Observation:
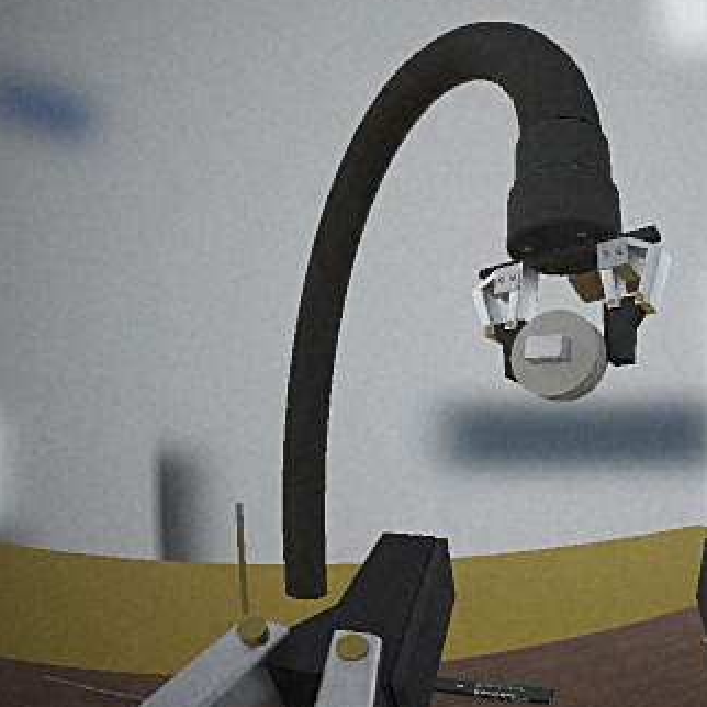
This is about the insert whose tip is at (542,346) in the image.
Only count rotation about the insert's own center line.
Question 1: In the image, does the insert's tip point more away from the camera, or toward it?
toward
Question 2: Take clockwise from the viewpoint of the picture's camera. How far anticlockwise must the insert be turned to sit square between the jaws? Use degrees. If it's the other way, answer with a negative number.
6.5
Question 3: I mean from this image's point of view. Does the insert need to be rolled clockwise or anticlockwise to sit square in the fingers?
anticlockwise
